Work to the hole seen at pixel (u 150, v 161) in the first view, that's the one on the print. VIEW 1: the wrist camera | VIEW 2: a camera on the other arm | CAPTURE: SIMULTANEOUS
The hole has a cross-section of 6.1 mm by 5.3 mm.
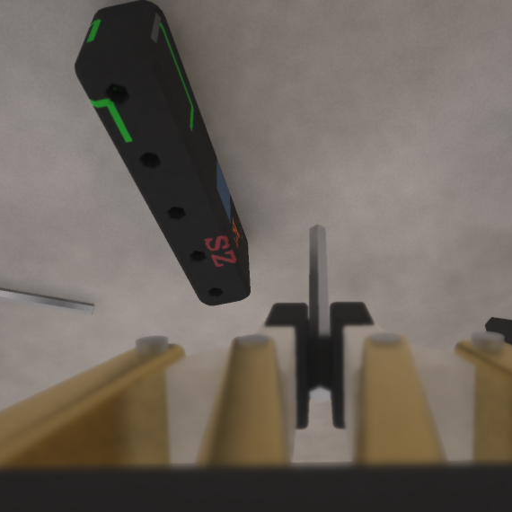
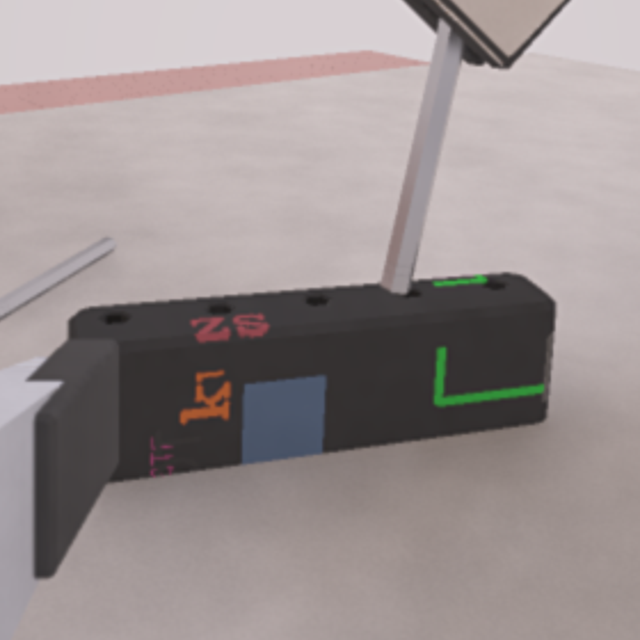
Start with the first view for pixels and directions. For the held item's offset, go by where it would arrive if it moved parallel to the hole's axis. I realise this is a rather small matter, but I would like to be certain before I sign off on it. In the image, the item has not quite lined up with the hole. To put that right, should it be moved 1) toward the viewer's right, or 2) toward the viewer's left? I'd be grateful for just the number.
2
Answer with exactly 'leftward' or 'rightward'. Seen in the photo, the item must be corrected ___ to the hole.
leftward
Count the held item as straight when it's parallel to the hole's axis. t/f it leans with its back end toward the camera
true
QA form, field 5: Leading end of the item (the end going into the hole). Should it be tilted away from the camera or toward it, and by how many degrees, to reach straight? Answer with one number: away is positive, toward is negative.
-11°
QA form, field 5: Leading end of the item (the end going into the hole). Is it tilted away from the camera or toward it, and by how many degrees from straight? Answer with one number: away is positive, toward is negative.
11°
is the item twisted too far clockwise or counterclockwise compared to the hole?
clockwise
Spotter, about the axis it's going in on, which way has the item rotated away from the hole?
Clockwise
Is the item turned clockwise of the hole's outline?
Yes.
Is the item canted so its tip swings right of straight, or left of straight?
Right
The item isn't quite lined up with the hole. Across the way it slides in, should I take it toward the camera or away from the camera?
toward
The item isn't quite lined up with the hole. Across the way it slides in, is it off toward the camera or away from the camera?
away
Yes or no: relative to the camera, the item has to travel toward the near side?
Yes
